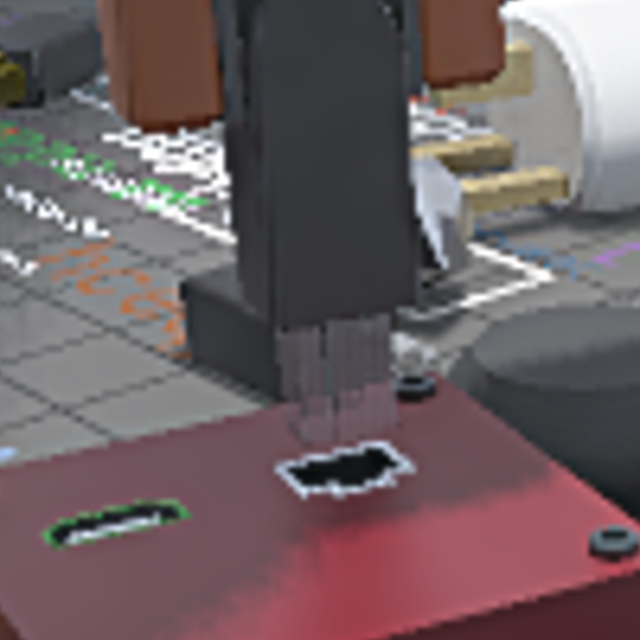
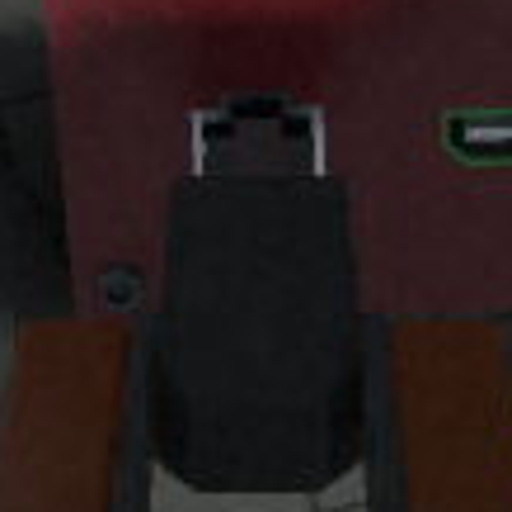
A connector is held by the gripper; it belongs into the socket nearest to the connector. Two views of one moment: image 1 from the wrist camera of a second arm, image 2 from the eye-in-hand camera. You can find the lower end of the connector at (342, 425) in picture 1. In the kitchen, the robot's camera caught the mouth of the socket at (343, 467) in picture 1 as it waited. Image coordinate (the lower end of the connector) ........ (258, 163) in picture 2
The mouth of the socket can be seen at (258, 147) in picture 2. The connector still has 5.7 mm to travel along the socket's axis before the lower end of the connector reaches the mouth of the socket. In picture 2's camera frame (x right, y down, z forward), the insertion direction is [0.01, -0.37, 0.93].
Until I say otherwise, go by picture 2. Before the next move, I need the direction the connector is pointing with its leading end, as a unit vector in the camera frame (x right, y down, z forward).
[0.00, -0.37, 0.93]
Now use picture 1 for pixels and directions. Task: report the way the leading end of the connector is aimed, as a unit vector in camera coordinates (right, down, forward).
[0.03, 0.84, 0.54]
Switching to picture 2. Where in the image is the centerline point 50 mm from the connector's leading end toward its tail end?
(258, 444)
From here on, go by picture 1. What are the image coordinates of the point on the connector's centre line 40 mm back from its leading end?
(310, 79)
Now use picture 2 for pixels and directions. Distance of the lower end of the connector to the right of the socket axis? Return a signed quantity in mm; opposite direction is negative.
0.0
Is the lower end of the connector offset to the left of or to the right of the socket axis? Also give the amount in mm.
0.0 mm
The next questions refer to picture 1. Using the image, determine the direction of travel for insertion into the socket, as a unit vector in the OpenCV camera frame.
[0.02, 0.84, 0.54]
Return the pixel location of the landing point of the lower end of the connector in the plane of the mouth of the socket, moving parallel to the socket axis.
(346, 470)
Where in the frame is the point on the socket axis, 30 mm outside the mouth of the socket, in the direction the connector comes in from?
(322, 219)
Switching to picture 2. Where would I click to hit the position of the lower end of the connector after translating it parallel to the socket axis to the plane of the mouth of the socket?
(258, 140)
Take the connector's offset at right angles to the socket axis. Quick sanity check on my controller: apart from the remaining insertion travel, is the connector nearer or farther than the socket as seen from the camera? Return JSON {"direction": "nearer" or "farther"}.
{"direction": "nearer"}
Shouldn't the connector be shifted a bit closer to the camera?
No
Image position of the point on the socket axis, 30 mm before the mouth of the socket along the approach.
(257, 290)
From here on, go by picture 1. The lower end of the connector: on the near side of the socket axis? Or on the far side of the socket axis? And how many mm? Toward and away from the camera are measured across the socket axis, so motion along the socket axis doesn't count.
Near side, 0.9 mm
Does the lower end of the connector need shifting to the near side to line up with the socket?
No
